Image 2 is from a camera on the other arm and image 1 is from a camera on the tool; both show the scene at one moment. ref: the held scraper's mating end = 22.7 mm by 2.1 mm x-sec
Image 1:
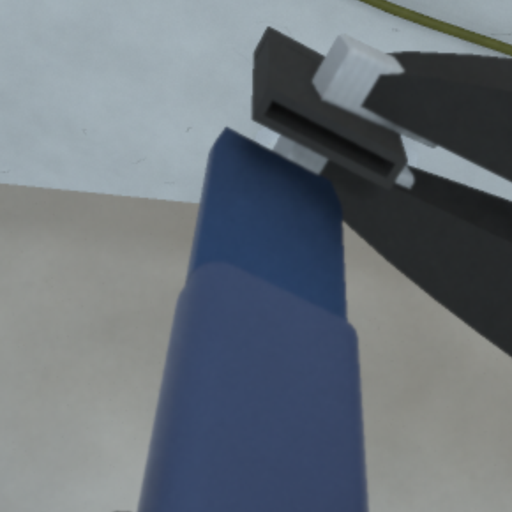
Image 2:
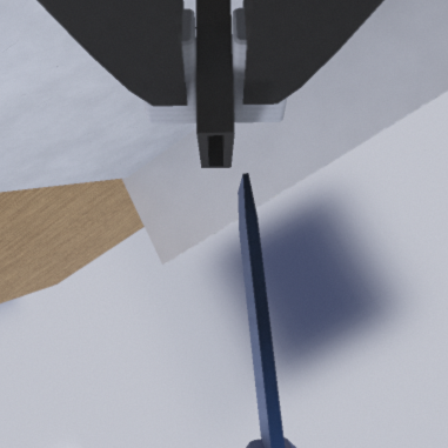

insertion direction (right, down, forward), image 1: [0.03, -0.55, 0.84]
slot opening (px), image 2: [216, 152]
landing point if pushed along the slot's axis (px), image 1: [277, 146]
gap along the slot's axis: 4.5 mm
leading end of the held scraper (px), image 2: [242, 183]
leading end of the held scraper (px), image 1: [277, 156]
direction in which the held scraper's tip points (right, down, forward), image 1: [0.06, -0.60, 0.80]
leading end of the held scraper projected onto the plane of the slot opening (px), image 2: [241, 161]
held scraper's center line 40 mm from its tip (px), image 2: [268, 417]
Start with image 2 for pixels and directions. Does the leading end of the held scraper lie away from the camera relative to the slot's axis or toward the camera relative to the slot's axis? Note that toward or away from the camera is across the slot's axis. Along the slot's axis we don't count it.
away
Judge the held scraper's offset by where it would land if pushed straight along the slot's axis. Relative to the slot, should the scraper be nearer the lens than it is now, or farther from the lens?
Nearer
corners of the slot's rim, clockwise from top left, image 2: [206, 135], [224, 135], [223, 166], [209, 166]
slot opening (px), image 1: [330, 139]
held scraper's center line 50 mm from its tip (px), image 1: [266, 337]
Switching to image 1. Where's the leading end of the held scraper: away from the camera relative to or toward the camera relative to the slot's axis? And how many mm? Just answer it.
away, 0.1 mm
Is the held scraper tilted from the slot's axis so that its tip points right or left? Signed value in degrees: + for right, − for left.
2
